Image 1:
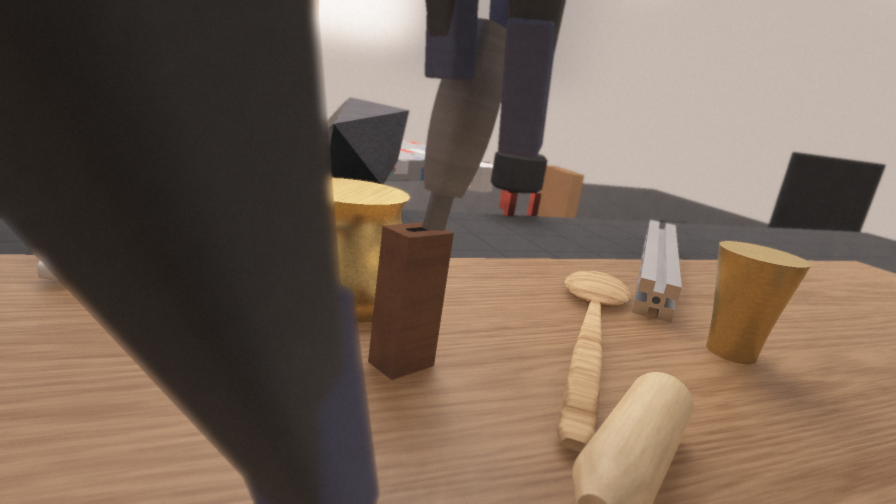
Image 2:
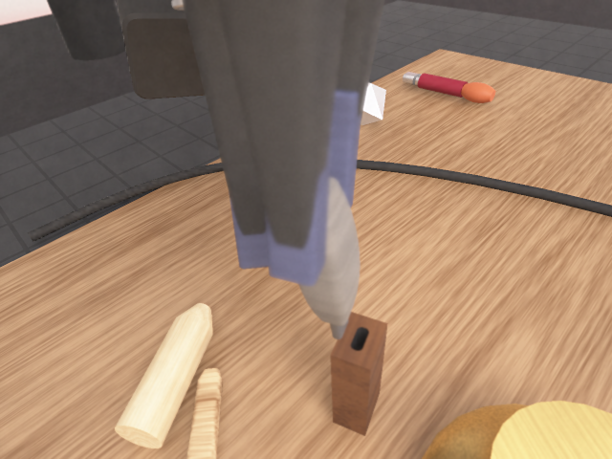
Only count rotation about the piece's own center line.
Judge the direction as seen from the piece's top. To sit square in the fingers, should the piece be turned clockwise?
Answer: No
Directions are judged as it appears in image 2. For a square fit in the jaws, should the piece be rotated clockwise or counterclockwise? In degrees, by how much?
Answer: Counterclockwise, 6°
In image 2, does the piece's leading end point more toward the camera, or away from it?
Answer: Away
